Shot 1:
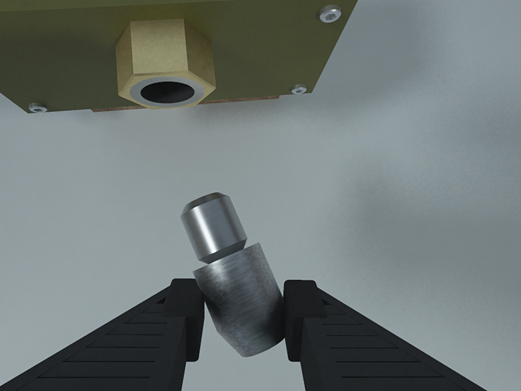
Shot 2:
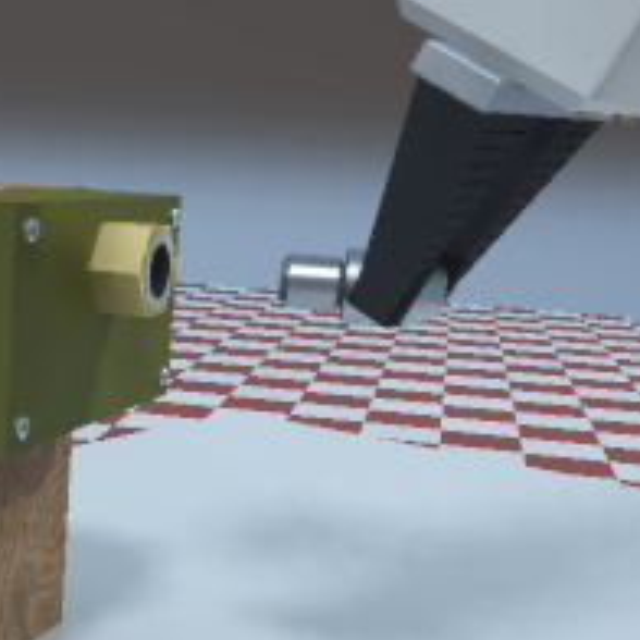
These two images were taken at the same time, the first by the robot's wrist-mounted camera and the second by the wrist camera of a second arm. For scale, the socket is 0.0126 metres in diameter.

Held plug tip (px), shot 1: (202, 199)
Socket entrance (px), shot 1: (167, 93)
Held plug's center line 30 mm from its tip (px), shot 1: (254, 323)
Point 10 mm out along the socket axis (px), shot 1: (171, 133)
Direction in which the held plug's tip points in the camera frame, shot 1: [-0.40, -0.91, 0.11]
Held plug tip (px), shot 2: (279, 280)
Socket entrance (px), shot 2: (159, 270)
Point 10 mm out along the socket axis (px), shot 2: (201, 274)
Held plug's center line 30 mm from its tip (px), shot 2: (419, 290)
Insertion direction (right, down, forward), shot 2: [-0.89, -0.15, 0.43]
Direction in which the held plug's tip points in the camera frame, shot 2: [-0.99, -0.09, 0.14]
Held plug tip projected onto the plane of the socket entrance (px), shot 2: (168, 270)
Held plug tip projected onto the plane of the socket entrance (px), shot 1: (192, 91)
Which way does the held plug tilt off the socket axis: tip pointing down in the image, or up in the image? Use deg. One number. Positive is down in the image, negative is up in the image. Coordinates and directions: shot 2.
1
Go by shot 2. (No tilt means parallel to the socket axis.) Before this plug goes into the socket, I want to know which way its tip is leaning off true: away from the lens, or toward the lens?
Toward the lens
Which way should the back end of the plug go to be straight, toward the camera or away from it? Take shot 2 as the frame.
Toward the camera, by 17°.
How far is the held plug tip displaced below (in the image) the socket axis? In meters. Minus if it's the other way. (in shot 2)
-0.0003
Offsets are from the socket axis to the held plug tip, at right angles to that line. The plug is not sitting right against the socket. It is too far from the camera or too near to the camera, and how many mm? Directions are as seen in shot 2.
Too far from the camera, by 5.7 mm.
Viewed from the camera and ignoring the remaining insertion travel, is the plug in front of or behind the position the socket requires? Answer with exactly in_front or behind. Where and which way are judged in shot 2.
behind
